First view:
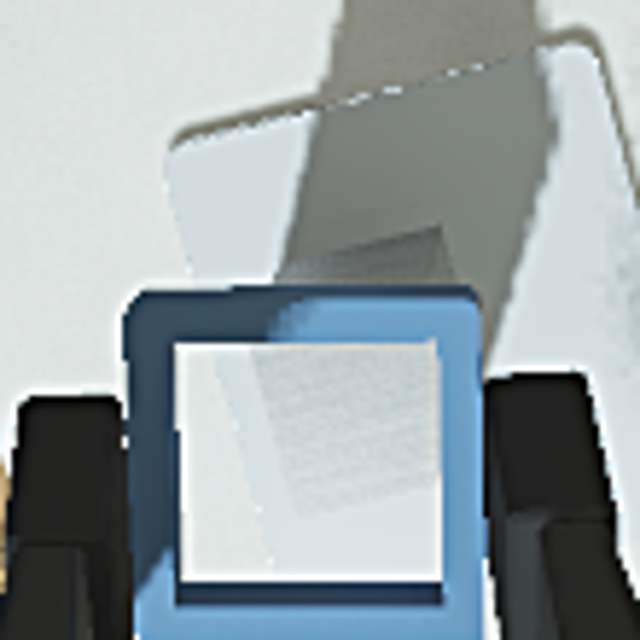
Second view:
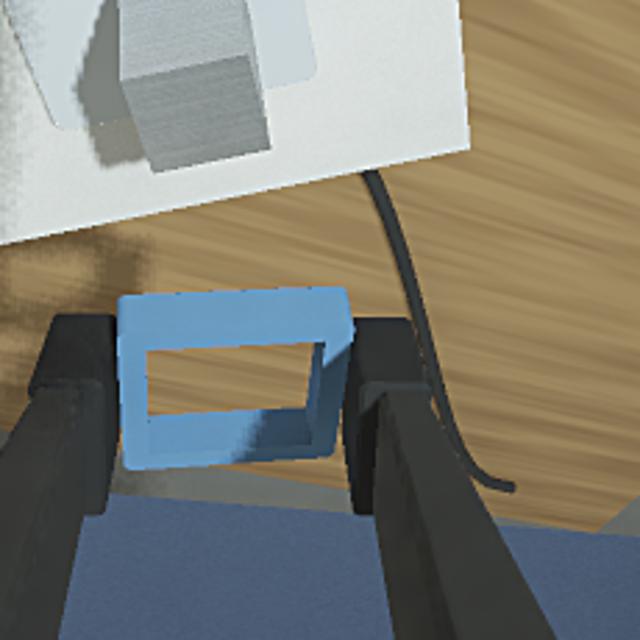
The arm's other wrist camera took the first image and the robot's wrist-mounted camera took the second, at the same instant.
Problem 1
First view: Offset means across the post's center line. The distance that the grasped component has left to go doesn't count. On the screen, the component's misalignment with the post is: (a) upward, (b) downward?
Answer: (a) upward

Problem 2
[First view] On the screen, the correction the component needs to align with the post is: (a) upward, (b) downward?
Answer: (b) downward
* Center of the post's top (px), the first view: (363, 405)

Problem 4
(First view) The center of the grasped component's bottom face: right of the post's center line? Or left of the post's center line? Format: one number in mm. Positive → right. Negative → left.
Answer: -2.0

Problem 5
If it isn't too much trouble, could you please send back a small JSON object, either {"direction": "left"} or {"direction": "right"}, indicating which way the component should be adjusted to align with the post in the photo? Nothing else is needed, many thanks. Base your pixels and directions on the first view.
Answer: {"direction": "right"}
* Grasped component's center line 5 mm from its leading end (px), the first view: (305, 472)
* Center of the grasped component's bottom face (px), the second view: (230, 361)
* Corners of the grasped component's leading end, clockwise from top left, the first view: (133, 286), (479, 283), (487, 622), (146, 620)
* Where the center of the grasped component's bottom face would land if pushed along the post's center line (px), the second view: (209, 150)
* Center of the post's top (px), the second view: (198, 116)
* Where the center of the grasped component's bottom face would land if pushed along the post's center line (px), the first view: (343, 337)
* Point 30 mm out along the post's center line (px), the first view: (343, 498)
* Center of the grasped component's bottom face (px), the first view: (310, 454)

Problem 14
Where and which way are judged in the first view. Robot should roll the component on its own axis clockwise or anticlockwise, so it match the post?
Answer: anticlockwise

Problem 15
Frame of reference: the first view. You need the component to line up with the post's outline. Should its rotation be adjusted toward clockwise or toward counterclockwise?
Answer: It should be adjusted toward counterclockwise.
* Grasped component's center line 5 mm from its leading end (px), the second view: (233, 394)
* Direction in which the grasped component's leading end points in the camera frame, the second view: [-0.12, -0.68, 0.72]
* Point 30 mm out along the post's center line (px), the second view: (211, 266)

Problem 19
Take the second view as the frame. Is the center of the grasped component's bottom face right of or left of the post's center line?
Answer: Right

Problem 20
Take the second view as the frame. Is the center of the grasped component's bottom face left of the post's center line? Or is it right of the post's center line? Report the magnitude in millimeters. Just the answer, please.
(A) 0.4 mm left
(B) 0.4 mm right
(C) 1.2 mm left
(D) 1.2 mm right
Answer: D
